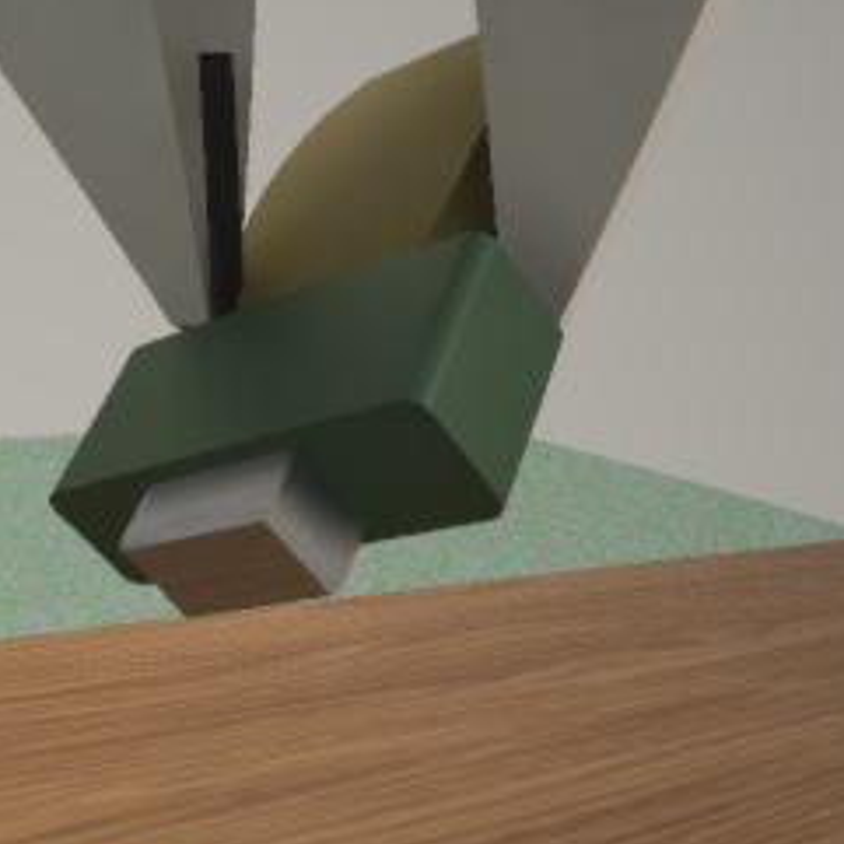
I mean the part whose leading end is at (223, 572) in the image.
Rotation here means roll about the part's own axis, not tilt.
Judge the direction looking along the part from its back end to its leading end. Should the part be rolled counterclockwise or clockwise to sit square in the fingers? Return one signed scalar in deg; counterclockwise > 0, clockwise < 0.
27

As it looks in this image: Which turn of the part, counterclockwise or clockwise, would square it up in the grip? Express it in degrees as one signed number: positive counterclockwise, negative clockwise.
-27
